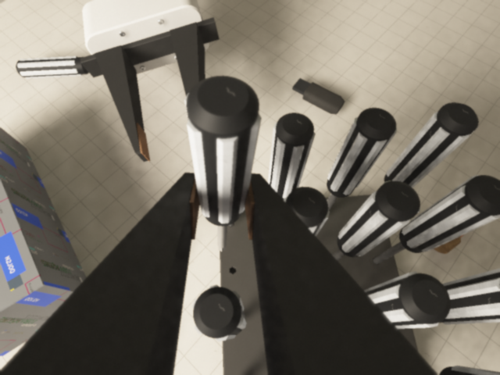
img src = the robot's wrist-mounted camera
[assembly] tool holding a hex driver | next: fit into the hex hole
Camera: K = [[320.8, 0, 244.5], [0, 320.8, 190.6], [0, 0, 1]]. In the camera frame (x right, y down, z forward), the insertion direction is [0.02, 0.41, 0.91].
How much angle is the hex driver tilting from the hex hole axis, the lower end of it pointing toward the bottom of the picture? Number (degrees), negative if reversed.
0.3
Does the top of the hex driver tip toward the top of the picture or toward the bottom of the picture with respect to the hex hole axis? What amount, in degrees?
up, 0.3°
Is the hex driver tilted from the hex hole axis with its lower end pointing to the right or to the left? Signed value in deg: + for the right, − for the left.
-5.1
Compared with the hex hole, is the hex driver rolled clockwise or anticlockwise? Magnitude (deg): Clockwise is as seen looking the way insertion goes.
Unclear from this view: probably between 30.0° clockwise and 4.0° anticlockwise. A closer look or another angle would help.
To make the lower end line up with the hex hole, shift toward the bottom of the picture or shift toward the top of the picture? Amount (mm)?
down, 4.3 mm
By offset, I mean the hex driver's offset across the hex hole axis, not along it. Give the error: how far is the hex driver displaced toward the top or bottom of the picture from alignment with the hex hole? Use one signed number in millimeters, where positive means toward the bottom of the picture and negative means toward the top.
-4.3 mm
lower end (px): (222, 247)
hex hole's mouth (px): (232, 270)
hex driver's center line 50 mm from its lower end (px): (222, 223)
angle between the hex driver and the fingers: 50.9°
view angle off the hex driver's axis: 14.3°
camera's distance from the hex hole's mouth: 27.2 cm
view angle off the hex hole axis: 10.7°
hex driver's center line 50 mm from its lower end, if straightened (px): (213, 224)
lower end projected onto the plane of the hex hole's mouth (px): (228, 265)
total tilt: 5.1°
